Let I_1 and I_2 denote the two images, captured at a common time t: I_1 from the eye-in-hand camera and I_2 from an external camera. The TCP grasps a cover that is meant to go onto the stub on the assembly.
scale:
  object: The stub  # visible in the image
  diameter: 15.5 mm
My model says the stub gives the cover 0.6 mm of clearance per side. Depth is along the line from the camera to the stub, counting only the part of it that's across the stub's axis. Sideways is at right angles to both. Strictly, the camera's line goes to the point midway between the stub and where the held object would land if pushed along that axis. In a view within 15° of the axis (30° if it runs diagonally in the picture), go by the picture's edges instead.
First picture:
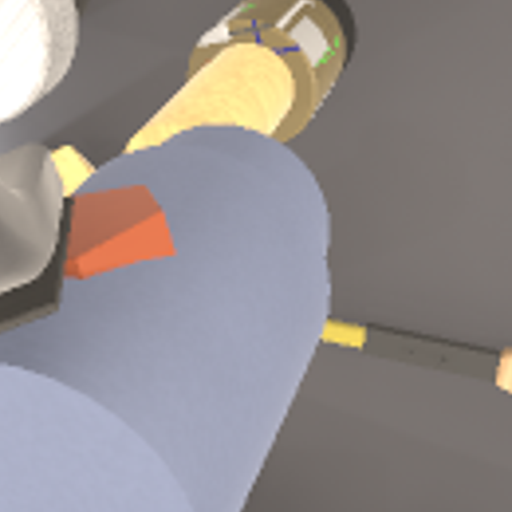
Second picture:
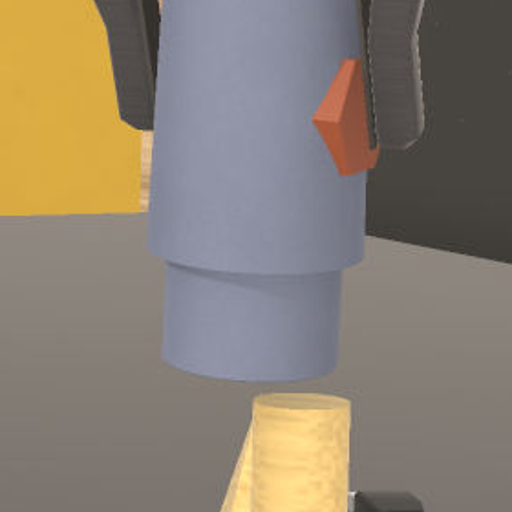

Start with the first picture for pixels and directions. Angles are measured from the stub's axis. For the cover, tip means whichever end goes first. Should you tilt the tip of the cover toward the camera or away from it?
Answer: toward
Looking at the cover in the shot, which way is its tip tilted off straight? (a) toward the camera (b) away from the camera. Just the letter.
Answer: b
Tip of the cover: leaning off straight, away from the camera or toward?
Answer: Away
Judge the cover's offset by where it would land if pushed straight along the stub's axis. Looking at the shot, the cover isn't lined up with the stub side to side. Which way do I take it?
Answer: Left
